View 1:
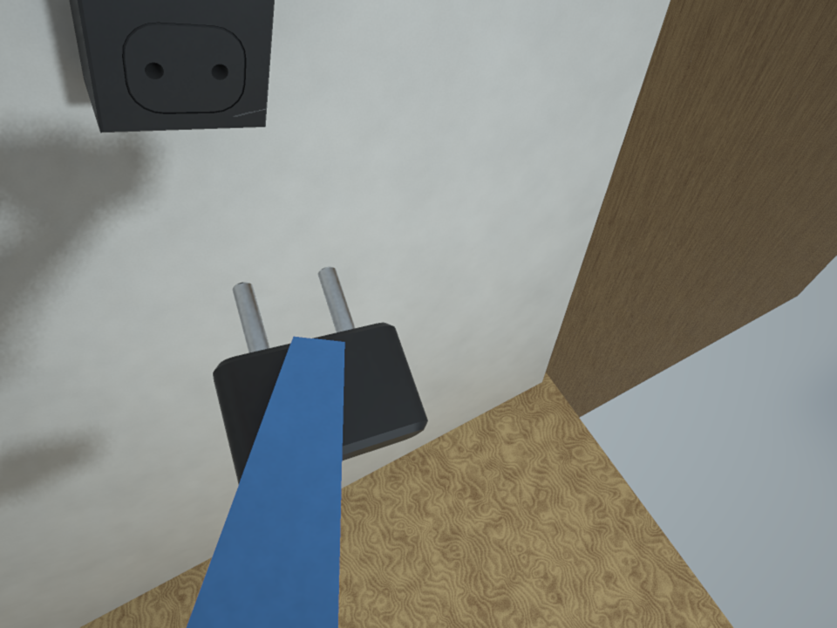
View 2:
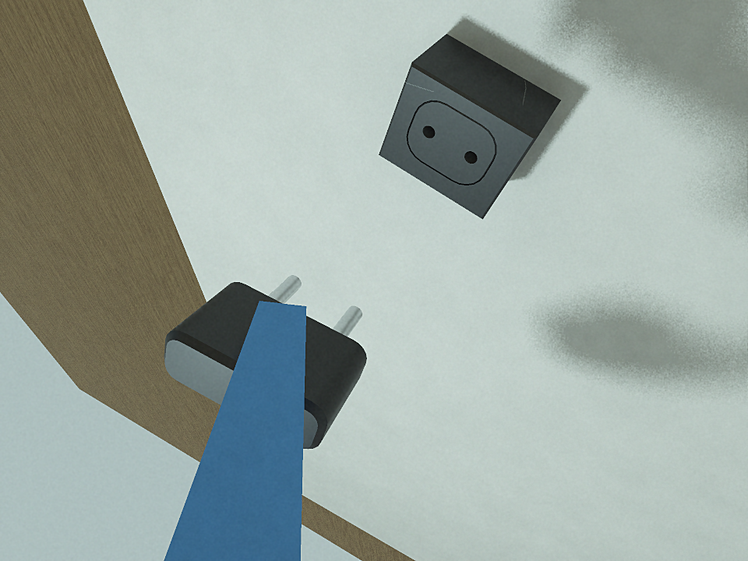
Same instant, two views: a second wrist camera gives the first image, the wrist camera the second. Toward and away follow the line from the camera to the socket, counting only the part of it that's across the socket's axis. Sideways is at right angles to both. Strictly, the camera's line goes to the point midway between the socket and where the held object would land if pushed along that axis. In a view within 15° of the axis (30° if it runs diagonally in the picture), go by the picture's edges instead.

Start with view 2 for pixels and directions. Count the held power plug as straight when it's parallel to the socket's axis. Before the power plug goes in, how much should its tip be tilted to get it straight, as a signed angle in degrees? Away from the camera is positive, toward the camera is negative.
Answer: -16.9°
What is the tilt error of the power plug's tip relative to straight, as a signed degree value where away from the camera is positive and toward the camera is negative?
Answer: +16.9°
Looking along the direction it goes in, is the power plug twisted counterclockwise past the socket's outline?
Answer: Yes.
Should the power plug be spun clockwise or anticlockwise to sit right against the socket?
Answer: clockwise
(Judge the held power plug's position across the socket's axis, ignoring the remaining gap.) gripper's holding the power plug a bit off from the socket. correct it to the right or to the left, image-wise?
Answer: to the left
